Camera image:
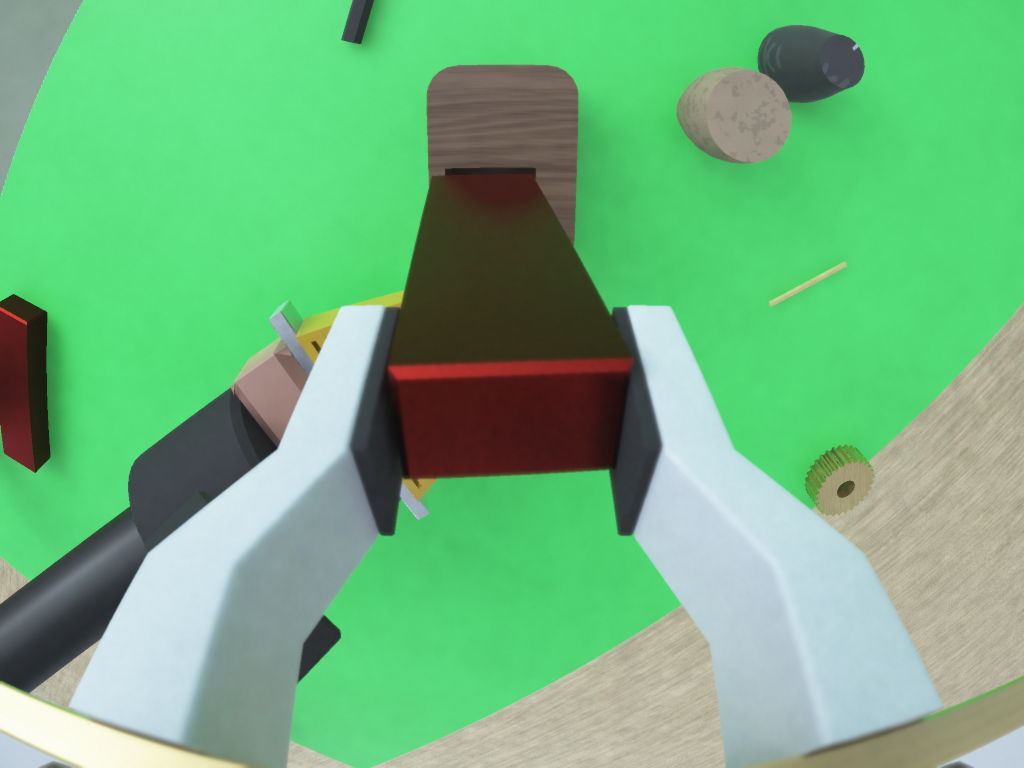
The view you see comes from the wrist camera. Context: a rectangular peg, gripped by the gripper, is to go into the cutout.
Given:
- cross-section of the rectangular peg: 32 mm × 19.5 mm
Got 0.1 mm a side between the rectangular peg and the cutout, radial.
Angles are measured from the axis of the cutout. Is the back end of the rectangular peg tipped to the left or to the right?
right
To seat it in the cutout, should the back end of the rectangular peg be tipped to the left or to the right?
left
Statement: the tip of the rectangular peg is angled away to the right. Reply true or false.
false
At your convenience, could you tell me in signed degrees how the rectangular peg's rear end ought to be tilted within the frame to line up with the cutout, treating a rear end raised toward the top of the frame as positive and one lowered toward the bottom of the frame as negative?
+5°
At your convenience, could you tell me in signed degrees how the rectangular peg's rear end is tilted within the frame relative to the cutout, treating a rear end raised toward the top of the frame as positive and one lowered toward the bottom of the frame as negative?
-5°
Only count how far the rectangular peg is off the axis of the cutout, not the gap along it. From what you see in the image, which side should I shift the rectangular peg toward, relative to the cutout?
The right
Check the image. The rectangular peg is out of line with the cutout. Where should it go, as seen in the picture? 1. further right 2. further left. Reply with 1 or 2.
1
